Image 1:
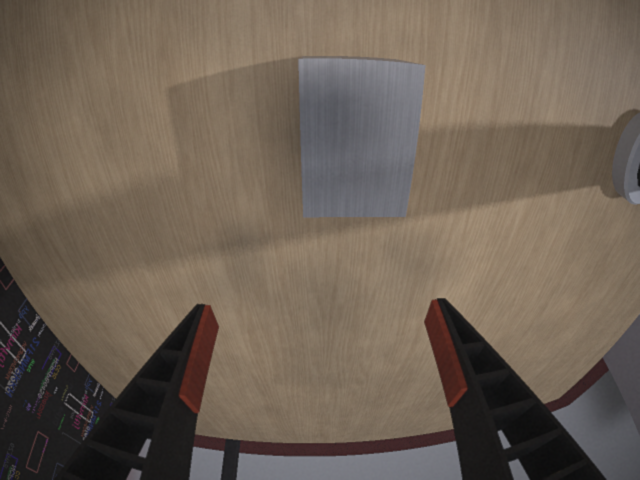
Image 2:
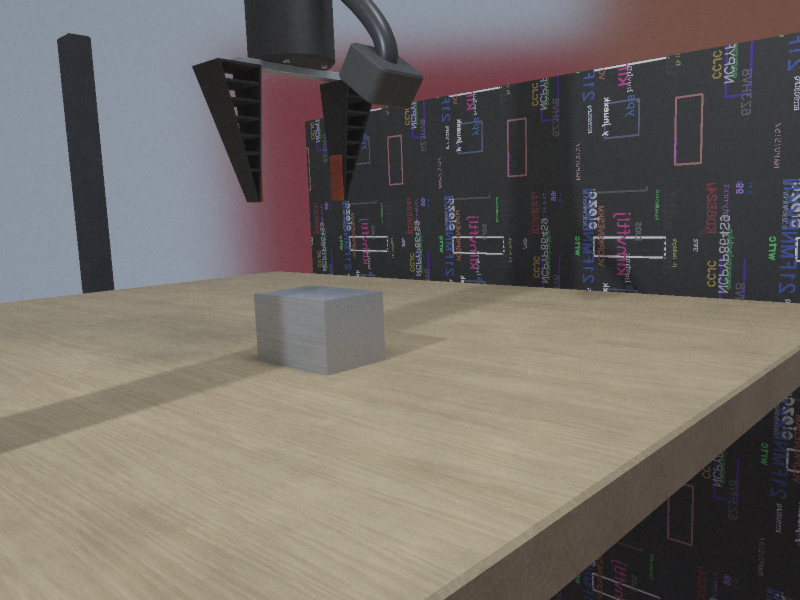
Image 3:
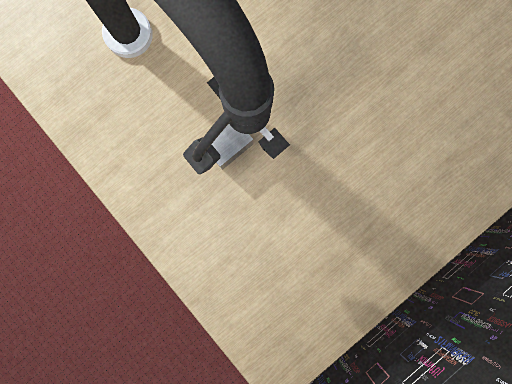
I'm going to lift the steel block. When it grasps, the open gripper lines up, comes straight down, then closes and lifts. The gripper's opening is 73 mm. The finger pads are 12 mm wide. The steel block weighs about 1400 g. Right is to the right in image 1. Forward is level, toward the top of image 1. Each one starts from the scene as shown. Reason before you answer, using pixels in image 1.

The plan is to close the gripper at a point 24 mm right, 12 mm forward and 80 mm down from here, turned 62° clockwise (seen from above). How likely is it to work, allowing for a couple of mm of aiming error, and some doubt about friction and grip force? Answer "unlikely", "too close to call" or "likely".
Open fingertips: (331, 120) and (390, 228)
Their height above the table: 30 mm
Way in: a finger hits the steel block at (322, 134).
Answer: unlikely

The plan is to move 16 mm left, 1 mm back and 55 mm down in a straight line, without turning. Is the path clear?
Path of the gripper's tip: (321, 316) to (284, 227)
Height above the table: 111 mm to 56 mm
Nothing is in the way.
Answer: Yes.

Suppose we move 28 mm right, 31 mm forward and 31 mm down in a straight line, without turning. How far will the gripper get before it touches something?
Path of the gripper's tip: (321, 316) to (397, 187)
Height above the table: 111 mm to 79 mm
Nothing is in the way.
Answer: All the way

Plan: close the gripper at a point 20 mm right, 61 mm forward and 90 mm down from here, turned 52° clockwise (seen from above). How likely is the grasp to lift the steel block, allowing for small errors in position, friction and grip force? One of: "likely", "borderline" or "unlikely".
Open fingertips: (310, 27) and (398, 137)
Their height above the table: 21 mm
Way in: a finger hits the steel block at (402, 161).
Answer: unlikely

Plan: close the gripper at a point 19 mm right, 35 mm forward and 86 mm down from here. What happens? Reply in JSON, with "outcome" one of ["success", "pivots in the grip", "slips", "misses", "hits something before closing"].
Open fingertips: (283, 133) and (422, 134)
Their height above the table: 24 mm
Way in: clear.
The fingers overlap it by 24 mm from their tips.
Width at the pads: 51 mm
Once gripped, the pads press on it head-on.
Weight: about 1400 g
Center of mass: (353, 130), 1 mm horizontally from the middle of where it's gripped
The pads can hold that.
Answer: {"outcome": "success"}
